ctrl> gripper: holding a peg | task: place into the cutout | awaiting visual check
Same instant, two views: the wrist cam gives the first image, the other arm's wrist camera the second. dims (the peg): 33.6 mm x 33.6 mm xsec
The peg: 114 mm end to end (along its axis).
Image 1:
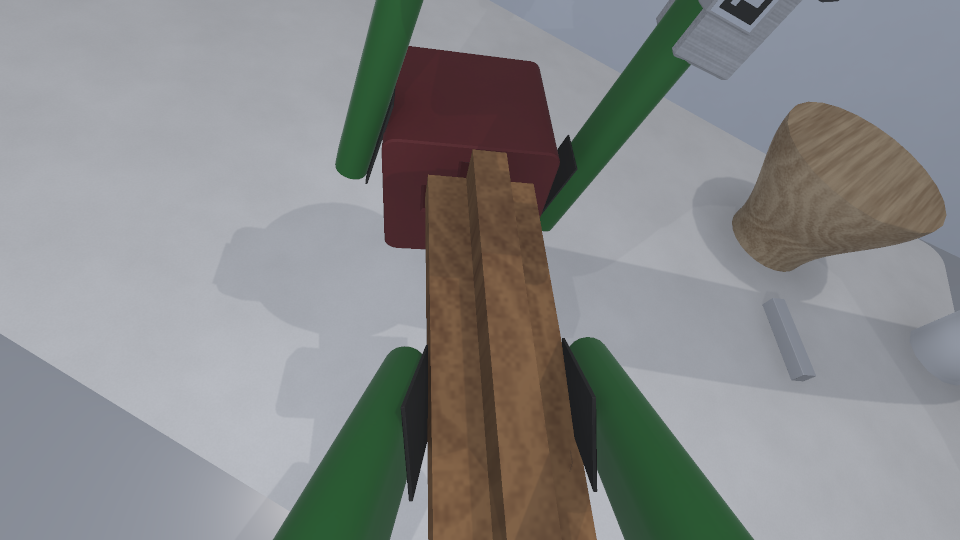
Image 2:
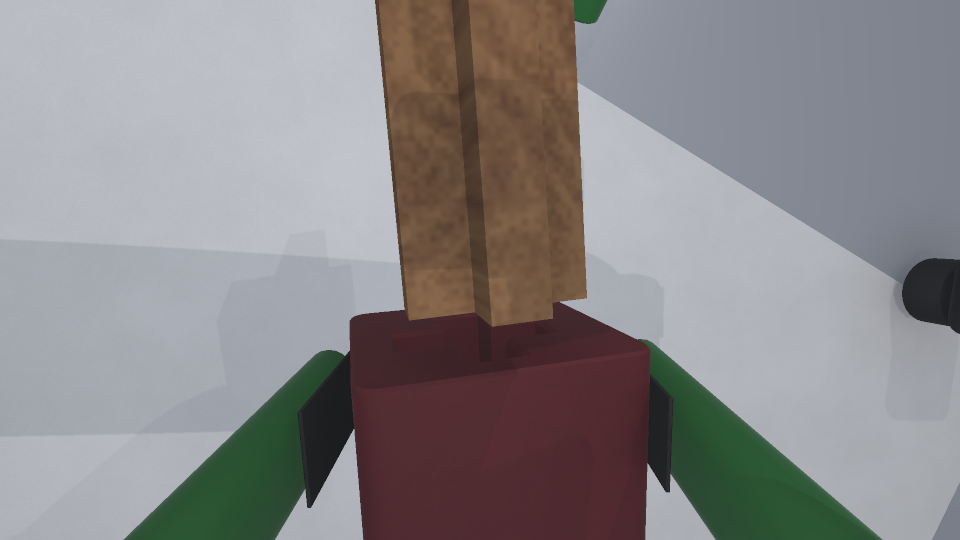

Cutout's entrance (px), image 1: (472,202)
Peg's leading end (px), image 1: (479,190)
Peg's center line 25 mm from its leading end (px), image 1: (485,254)
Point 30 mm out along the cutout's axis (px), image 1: (475,269)
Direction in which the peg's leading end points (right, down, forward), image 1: [-0.09, -0.84, 0.53]
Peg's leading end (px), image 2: (495,304)
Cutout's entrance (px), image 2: (473,333)
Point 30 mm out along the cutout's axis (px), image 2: (468,200)
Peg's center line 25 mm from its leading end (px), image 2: (485,171)
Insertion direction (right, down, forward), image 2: [0.03, 0.99, 0.16]
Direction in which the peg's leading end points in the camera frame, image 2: [0.07, 0.99, 0.13]
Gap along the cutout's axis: 10 mm
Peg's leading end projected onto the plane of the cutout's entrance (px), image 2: (496,355)
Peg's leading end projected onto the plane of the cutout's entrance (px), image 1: (477,168)
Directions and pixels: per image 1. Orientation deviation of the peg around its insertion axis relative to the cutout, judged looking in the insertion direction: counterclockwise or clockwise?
clockwise
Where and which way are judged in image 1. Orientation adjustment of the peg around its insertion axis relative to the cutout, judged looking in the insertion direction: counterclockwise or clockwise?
counterclockwise
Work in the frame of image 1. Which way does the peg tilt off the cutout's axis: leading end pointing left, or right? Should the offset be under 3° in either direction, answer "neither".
neither
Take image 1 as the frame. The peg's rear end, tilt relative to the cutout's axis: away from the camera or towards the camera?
Away
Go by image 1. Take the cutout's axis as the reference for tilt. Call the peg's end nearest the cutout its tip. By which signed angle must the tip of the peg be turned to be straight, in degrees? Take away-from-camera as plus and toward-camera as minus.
+3°
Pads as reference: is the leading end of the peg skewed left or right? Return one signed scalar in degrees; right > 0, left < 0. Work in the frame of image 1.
-2
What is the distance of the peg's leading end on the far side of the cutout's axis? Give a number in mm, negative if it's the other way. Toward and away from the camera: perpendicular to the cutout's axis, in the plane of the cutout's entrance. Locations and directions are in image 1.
-16
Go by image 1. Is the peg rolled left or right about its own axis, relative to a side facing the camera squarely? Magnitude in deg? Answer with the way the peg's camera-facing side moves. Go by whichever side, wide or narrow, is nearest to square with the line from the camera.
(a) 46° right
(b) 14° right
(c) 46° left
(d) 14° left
b
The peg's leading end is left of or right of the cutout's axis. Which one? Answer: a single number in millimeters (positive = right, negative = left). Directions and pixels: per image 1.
3
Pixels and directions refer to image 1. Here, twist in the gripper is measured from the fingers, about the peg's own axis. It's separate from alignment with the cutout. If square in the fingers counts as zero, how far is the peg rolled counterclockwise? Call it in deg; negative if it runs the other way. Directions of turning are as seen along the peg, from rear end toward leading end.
-13
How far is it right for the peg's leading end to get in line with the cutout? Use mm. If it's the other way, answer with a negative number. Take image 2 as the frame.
-5
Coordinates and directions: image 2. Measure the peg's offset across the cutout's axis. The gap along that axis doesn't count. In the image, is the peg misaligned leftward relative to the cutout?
No
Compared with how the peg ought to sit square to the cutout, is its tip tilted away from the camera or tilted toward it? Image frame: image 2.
Toward it
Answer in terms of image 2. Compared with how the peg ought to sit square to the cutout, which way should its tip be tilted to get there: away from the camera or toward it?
Away from the camera
